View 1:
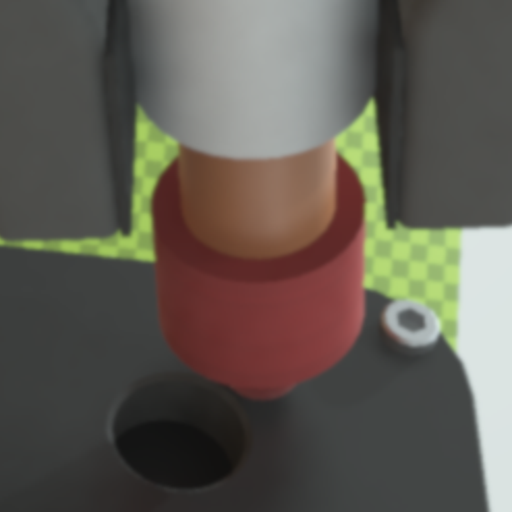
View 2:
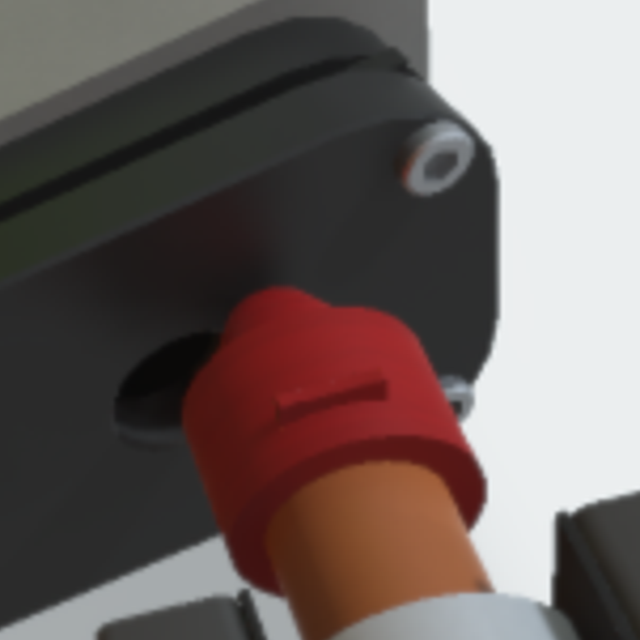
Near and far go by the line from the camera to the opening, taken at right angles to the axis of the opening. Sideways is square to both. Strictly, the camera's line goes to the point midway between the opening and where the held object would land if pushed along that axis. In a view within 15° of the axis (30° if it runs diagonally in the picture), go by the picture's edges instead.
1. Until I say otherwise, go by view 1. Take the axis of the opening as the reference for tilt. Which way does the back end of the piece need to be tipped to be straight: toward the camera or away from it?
The back end needs to be tipped away from the camera.
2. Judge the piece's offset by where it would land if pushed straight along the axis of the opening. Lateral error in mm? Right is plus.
5 mm
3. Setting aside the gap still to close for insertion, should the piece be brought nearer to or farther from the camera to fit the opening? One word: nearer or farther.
nearer
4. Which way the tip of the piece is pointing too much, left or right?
It points too much to the right.
